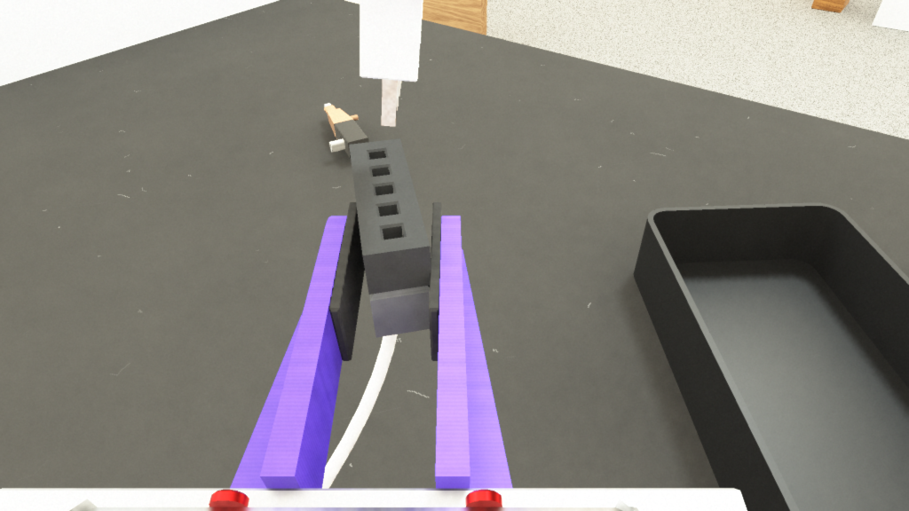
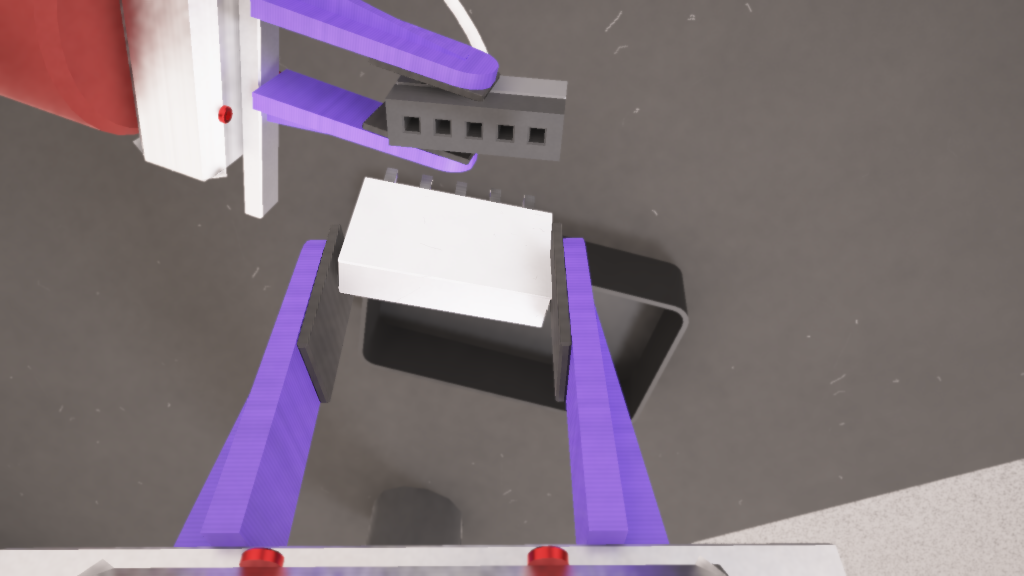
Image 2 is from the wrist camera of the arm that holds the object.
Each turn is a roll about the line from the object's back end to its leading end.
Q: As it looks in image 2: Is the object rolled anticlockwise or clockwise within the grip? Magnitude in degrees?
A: clockwise, 12.3 degrees
